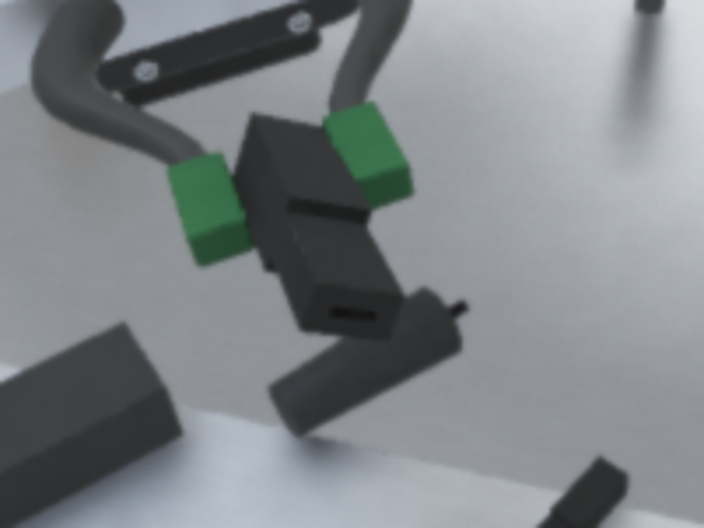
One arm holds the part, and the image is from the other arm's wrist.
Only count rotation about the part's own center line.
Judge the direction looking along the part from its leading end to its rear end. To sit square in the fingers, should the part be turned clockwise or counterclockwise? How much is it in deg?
Counterclockwise, 31°
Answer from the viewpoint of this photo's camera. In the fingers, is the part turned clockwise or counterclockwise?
Clockwise
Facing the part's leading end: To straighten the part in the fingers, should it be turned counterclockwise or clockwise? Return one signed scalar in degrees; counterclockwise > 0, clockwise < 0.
31
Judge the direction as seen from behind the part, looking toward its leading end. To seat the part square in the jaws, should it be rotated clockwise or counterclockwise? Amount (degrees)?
Clockwise, 31°
